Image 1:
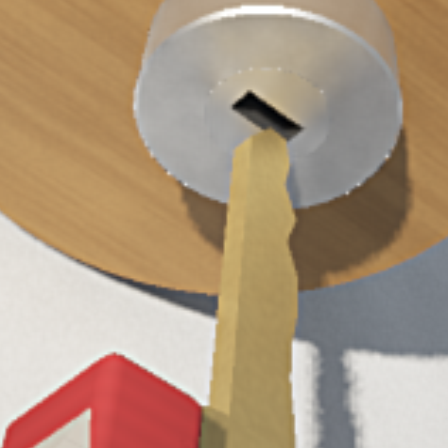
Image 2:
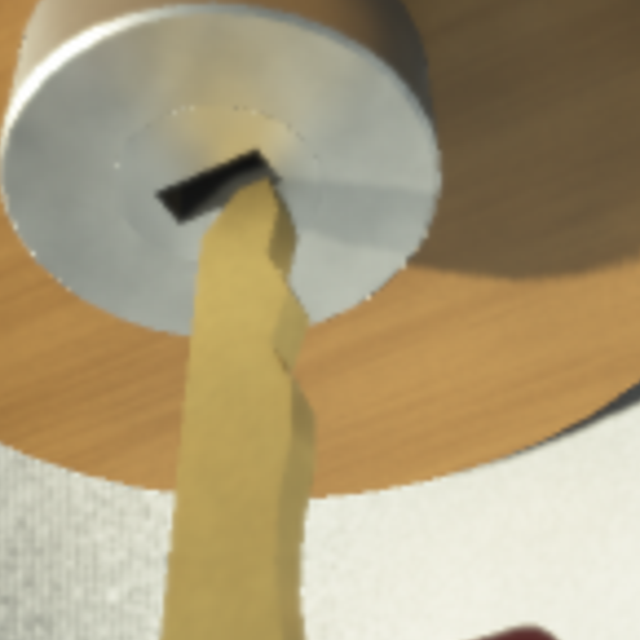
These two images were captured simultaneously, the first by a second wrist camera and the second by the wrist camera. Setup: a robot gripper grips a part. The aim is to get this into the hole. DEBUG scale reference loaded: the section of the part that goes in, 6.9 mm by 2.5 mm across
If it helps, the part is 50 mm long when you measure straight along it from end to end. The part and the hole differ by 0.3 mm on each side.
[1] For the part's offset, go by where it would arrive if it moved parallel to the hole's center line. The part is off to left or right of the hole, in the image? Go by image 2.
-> Right

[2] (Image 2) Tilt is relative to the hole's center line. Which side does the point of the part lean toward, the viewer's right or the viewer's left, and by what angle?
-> The viewer's right, 2°
